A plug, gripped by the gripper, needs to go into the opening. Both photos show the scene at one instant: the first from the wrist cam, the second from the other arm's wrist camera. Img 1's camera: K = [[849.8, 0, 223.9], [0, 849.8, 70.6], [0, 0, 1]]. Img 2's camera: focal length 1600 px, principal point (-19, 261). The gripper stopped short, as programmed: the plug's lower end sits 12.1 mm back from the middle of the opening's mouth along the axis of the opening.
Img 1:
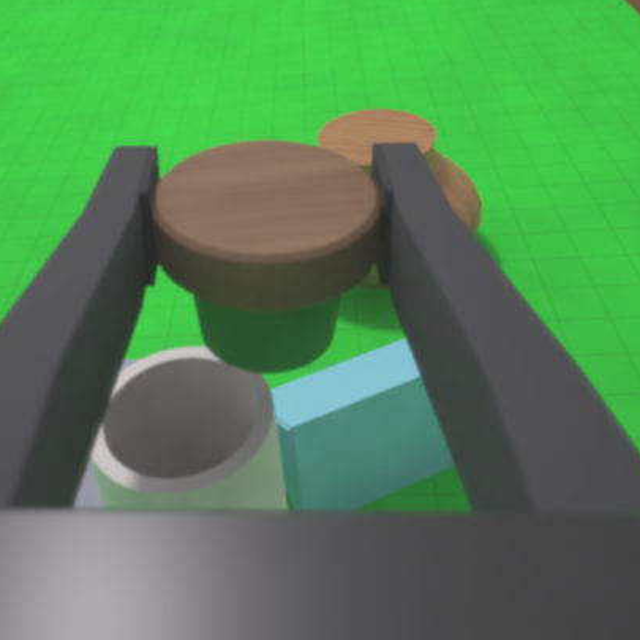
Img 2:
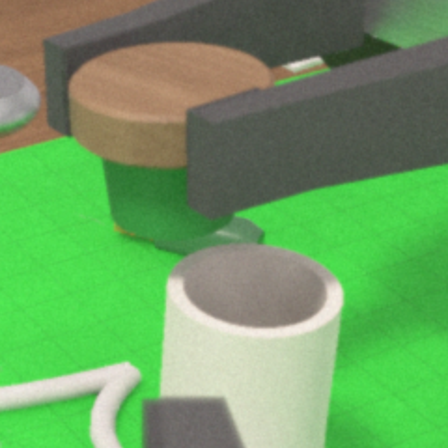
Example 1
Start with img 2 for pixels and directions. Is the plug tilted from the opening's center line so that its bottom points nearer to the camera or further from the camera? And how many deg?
3° nearer

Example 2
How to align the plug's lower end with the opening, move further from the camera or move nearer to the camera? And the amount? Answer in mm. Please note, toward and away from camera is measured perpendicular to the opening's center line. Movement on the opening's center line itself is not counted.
8.3 mm nearer

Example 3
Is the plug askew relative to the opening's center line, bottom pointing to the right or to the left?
right

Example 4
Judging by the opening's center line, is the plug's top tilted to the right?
no
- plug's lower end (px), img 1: (267, 326)
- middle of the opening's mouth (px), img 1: (180, 413)
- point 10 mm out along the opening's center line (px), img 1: (172, 373)
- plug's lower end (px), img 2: (172, 212)
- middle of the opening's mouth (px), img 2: (254, 288)
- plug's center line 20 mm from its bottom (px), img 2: (171, 125)
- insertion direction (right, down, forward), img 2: [0.01, 0.85, 0.53]
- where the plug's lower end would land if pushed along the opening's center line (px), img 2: (169, 260)
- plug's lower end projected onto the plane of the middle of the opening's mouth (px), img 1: (273, 373)

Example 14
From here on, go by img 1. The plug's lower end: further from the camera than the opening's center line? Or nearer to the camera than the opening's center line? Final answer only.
further
